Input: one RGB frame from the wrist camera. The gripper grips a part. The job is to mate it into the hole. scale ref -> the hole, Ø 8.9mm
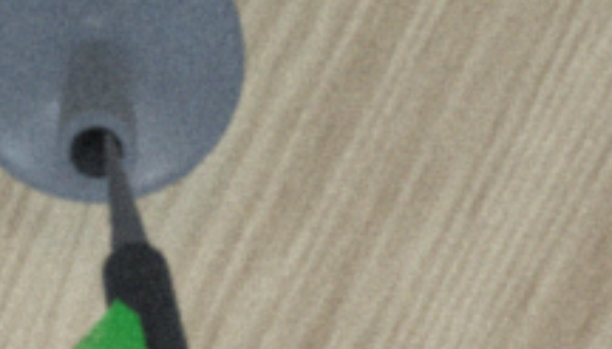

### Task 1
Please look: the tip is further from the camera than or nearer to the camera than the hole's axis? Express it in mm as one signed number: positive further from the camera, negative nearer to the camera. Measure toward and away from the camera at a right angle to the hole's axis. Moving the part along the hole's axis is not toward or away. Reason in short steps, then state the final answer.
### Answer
Tip at (108, 136), hole at (96, 152)
Gap along the axis ≈ 8.0 mm
Pushed straight in, it lands at (108, 120)
Its miss has a component of 32.0 px nearer to the camera
Scale that way ≈ 5.98 px/mm
Offset = 32.0 / 5.98 = 5.4 mm
=> -5.4

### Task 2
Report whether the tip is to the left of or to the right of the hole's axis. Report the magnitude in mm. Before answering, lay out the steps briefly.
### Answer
Tip at (108, 136), hole at (96, 152)
Gap along the axis ≈ 8.0 mm
Pushed straight in, it lands at (108, 120)
Its miss has a component of 12.1 px to the right
Scale that way ≈ 6.18 px/mm
Offset = 12.1 / 6.18 = 2.0 mm
=> 2.0 mm right

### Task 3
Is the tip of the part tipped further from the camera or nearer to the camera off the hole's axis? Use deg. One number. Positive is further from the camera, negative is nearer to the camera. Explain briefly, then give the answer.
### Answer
Tip at (108, 136)
50 mm back along its center line: (137, 283)
If it were straight, that would be at (109, 257)
The difference has a component of 26.6 px further from the camera
At about 7.28 px/mm, that's 26.6 / 7.28 = 3.7 mm
Its tail end leans asin(3.7 / 50) = 4° that way, so its tip points nearer to the camera
=> -4

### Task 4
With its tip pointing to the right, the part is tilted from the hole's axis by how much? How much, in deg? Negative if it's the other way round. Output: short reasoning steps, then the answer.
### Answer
Tip at (108, 136)
50 mm back along its center line: (137, 283)
If it were straight, that would be at (109, 257)
The difference has a component of 28.6 px to the right
At about 7.86 px/mm, that's 28.6 / 7.86 = 3.6 mm
Its tail end leans asin(3.6 / 50) = 4° that way, so its tip points to the left
=> -4

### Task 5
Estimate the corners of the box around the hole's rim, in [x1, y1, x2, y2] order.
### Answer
[69, 126, 123, 178]

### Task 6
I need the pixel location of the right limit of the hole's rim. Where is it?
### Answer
(123, 153)

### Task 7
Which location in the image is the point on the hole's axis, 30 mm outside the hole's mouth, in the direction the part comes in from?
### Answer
(95, 218)

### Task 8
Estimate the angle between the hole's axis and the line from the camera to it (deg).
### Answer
18
